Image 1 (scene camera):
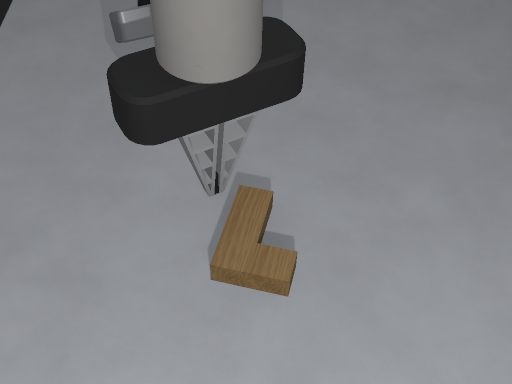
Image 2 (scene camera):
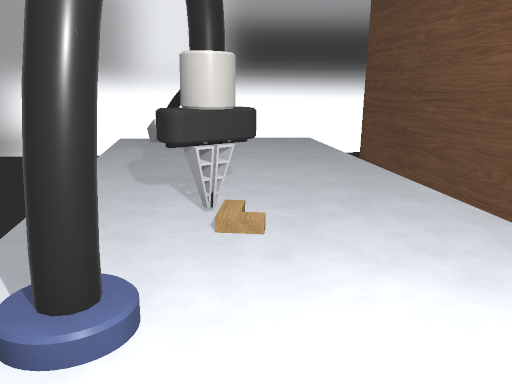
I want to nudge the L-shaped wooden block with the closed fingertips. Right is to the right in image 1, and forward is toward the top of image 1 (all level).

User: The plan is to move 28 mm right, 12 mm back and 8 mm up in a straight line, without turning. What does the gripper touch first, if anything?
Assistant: The L-shaped wooden block
